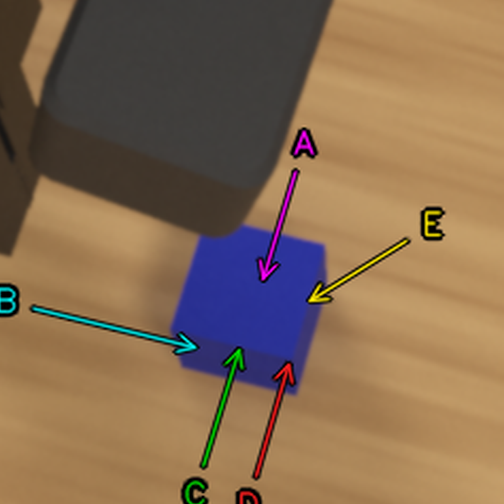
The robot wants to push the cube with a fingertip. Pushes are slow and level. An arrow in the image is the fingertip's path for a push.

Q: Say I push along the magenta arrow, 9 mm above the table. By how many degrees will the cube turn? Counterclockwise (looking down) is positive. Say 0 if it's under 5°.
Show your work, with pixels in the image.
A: The push goes from (295, 171) to (263, 278).
In the image, it goes mostly down.
The center of mass is at (252, 307). Projected to the push's height, it's at (252, 312).
The push's line passes through the center of mass.
Pushing down, through the center of mass, slides it with almost no turn.
Answer: 0
